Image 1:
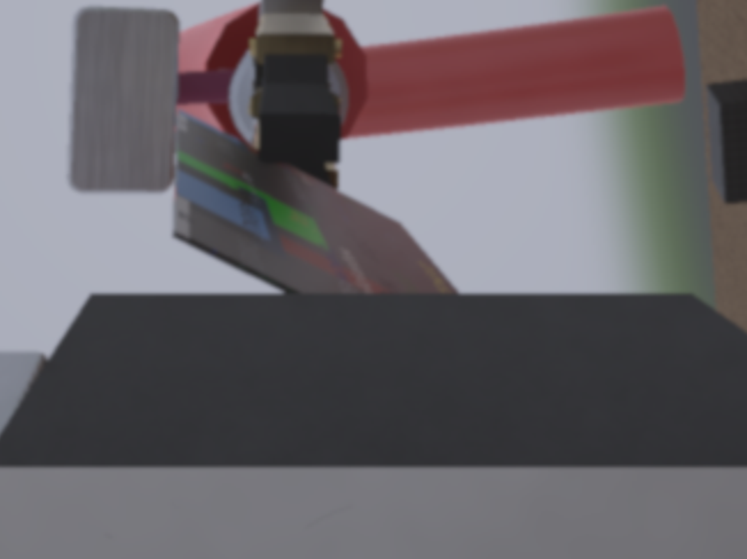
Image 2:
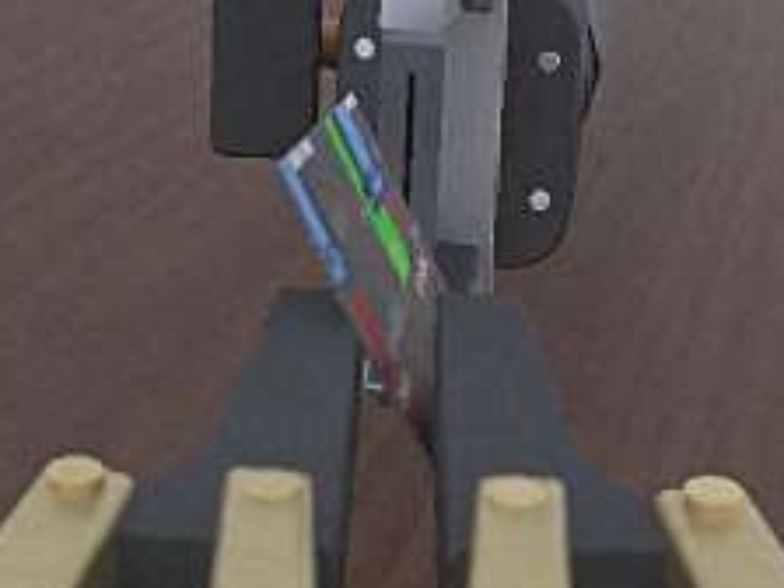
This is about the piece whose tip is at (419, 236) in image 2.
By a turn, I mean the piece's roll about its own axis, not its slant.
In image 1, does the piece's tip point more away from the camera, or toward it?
toward
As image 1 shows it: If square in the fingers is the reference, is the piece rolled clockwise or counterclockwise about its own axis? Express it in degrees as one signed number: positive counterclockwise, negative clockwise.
-27.5
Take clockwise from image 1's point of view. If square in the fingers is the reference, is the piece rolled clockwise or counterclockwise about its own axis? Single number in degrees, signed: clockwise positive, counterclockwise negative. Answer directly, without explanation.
27.5
